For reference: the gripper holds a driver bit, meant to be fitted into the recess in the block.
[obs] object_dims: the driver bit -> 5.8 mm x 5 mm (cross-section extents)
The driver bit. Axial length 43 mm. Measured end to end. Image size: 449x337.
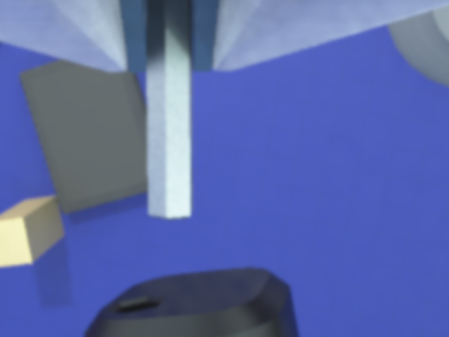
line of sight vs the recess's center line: 76°
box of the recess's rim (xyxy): [113, 297, 161, 312]
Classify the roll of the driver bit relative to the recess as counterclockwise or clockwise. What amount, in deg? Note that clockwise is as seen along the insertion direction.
8° counterclockwise
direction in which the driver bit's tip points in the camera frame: [0.01, 1.00, 0.07]
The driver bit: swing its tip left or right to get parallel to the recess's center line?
right
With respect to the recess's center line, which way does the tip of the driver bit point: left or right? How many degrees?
9° left
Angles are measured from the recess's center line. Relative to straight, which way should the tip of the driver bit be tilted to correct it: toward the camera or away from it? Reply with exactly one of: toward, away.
toward
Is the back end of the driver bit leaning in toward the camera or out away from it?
toward
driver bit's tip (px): (171, 214)
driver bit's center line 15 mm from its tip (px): (170, 91)
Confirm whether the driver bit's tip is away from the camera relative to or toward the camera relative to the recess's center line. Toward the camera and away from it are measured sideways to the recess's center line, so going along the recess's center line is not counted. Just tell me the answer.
toward
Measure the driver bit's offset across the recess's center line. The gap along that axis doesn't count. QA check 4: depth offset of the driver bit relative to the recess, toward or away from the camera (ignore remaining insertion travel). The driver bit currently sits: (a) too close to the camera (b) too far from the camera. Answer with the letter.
a
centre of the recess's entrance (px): (137, 304)
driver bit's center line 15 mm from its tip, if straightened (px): (149, 92)
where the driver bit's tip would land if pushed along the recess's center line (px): (186, 305)
